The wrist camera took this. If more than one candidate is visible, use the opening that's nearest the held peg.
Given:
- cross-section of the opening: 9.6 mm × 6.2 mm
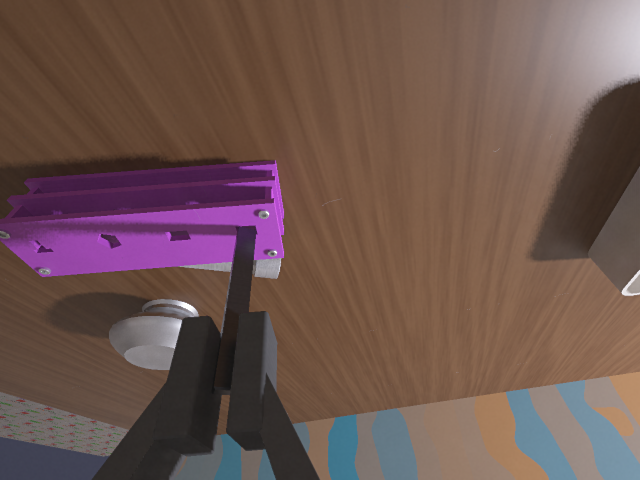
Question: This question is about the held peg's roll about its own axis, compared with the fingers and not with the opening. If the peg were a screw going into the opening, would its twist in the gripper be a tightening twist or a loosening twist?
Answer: It would be a tightening twist of 25 degrees.
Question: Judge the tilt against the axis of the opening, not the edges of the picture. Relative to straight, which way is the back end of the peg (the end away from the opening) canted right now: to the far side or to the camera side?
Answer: Camera side
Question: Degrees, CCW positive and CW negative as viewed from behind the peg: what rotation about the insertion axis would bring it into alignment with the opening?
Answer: 25°
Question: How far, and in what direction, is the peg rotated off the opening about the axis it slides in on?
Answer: 25 degrees clockwise
